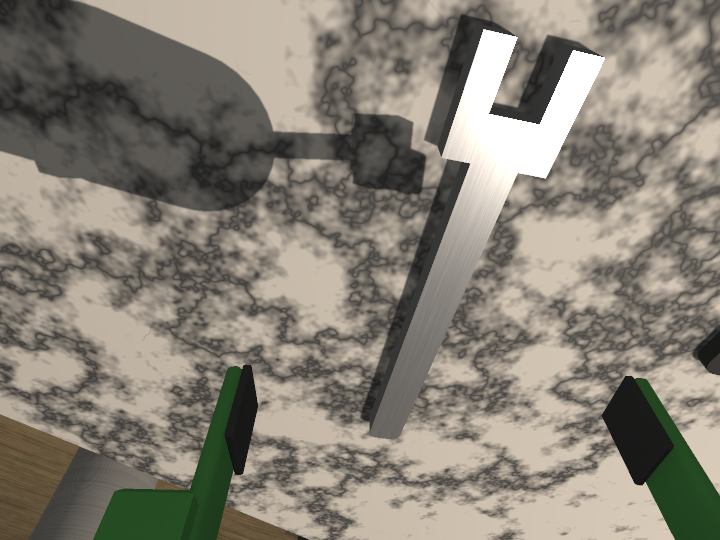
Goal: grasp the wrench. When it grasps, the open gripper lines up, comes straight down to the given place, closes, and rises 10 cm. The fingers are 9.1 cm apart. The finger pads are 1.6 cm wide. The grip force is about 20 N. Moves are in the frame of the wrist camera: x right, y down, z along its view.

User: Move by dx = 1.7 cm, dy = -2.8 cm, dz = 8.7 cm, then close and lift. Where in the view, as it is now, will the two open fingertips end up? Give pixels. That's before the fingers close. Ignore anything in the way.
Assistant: (338, 271) and (541, 278)

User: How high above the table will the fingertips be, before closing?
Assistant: 0.4 cm

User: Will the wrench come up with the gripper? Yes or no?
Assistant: Yes

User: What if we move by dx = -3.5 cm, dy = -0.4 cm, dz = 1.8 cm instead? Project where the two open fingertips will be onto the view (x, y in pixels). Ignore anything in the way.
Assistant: (150, 354) and (459, 363)

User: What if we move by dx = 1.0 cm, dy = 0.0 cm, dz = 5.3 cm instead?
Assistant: (314, 348) and (557, 355)

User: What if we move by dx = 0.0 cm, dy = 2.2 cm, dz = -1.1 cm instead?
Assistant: (243, 495) and (639, 505)

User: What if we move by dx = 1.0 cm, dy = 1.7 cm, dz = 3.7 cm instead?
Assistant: (310, 406) and (579, 414)

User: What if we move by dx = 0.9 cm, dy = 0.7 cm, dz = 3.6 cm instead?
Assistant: (308, 377) and (579, 385)

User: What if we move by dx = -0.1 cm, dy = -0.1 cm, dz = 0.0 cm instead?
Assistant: (251, 381) and (608, 391)

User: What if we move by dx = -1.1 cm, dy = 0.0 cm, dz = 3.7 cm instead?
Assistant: (249, 357) and (519, 365)
